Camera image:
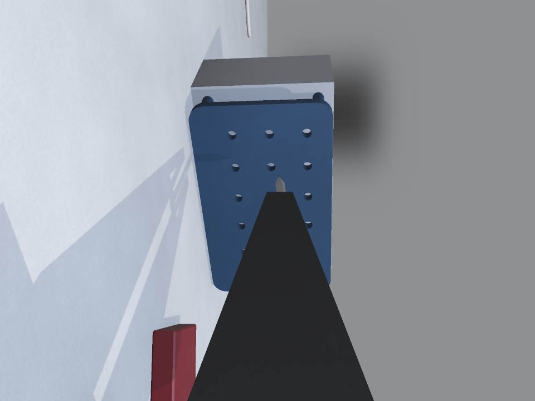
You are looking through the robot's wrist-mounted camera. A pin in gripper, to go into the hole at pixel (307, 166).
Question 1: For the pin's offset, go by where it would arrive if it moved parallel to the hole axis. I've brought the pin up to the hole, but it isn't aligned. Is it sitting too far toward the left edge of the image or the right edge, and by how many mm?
The left edge, 12 mm
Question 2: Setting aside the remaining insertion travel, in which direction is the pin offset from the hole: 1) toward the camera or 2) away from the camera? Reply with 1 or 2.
1
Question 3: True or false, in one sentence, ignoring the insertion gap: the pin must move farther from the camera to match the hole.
True, it must move farther from the camera.
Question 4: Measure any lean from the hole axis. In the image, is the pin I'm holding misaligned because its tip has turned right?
No
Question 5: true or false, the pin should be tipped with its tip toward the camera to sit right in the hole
true
